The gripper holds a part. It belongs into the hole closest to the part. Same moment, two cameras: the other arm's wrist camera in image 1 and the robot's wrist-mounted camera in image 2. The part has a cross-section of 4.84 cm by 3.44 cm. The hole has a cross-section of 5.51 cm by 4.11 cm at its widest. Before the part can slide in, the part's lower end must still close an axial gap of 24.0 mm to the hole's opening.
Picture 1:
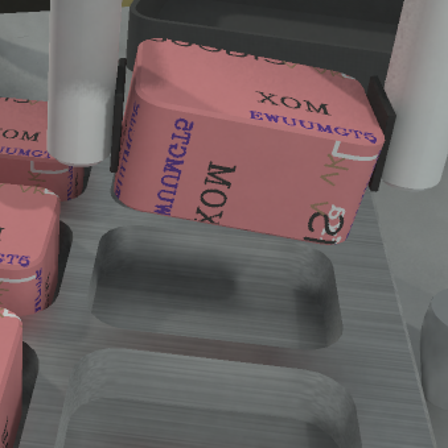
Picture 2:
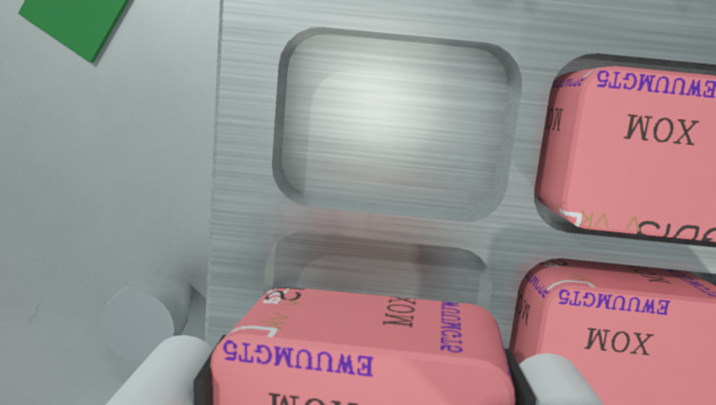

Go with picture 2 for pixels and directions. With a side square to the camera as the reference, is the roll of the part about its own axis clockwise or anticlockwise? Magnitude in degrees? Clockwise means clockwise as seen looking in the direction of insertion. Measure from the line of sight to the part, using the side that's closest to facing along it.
11° anticlockwise
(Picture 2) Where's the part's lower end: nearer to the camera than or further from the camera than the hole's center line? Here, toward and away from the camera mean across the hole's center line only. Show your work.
Picture 2: leading end at (372, 374), hole at (373, 320)
Picture 1: leading end at (227, 187), hole at (214, 282)
Let g be the gap along the axis, d the offset away from picture 2's camera, and s the offset to the right in picture 2
s ≈ -0.1 mm
In picture 2 it looks 10.6 mm out along the axis: 0.39 g + 0.92 d = 10.6
In picture 1 it looks 20.4 mm out along the axis: 0.82 g + 0.57 d - 0.09 s = 20.4
Solving: g = 23.9 mm, d = 1.4 mm
Answer: Further
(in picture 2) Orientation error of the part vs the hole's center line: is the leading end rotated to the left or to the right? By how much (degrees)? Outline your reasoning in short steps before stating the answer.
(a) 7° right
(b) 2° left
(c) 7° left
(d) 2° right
Leading end at (372, 374)
10 mm back along its center line: (365, 400)
If it were straight, that would be at (372, 401)
The difference has a component of 6.7 px to the left
At about 5.42 px/mm, that's 6.7 / 5.42 = 1.2 mm
Its back end leans asin(1.2 / 10) = 7° that way, so its leading end points to the right
Answer: a
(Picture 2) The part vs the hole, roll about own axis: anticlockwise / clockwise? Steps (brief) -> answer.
Across its leading end, its midline runs from (261, 361) to (490, 387)
Matched to the hole, that would run from (261, 355) to (490, 393)
So it's rolled about 3° anticlockwise
Answer: Anticlockwise
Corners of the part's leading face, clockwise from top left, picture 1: (122, 132), (323, 170), (347, 249), (115, 206)
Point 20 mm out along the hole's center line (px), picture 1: (225, 206)
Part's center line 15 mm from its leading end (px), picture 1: (245, 124)
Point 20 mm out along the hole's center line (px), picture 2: (373, 358)
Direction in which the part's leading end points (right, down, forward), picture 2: [0.16, -0.19, 0.97]
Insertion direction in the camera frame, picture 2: [0.03, -0.19, 0.98]
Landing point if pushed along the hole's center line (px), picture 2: (373, 325)
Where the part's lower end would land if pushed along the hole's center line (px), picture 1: (214, 278)
